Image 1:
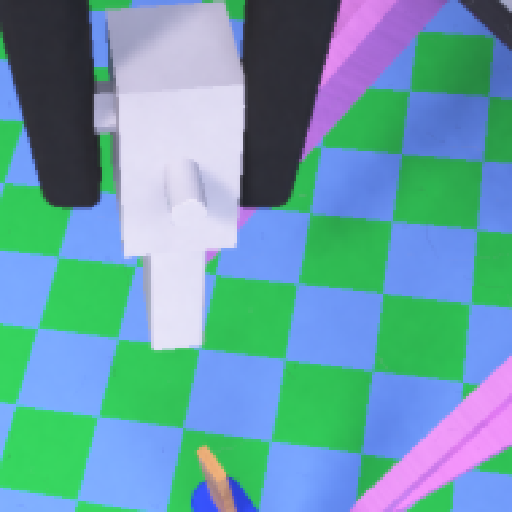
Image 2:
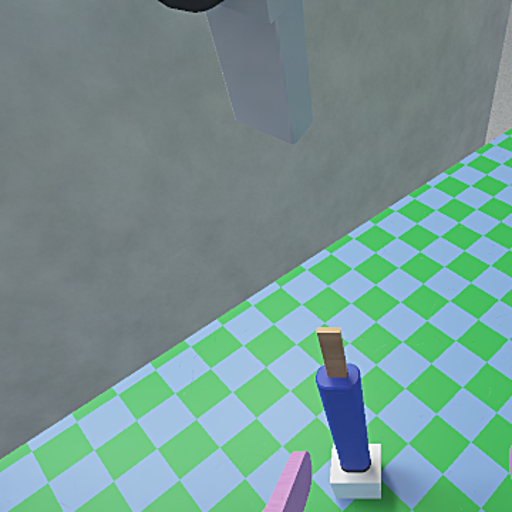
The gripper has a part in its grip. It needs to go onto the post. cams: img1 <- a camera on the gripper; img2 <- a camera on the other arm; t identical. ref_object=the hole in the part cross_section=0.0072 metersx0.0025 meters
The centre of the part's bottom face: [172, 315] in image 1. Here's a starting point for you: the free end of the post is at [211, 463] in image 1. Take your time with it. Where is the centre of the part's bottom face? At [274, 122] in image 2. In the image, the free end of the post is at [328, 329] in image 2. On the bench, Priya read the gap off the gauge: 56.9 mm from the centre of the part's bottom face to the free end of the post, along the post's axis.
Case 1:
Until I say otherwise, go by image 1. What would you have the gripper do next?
Swing the part's tail end 11° to the left and 9° nearer to the camera, pivoting on its lower end. Turn it 25° anticlockwise, as seen from its tail end. Shift the part 1 mm to the left and 2 mm further from the camera. Then guide it straight on.

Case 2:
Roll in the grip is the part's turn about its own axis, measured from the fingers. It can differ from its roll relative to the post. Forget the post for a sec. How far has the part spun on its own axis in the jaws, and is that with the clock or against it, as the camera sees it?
7 degrees against the clock

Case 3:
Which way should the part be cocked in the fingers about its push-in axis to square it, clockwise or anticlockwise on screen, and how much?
clockwise, 7°

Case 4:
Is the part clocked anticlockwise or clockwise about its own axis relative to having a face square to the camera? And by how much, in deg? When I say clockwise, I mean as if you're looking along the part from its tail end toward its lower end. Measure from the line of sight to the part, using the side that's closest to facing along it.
7° anticlockwise
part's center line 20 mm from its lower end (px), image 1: [172, 207]
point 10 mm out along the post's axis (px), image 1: [204, 441]
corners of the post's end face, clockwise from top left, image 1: [195, 451], [205, 444], [227, 475], [217, 482]
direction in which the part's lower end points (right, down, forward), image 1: [0.00, 0.69, 0.72]
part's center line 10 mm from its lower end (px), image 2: [263, 60]
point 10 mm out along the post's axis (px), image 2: [323, 306]
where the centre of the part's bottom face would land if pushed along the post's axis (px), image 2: [322, 330]
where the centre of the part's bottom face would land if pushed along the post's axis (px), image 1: [218, 471]

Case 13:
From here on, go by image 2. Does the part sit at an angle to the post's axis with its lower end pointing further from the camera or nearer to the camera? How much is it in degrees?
14° further
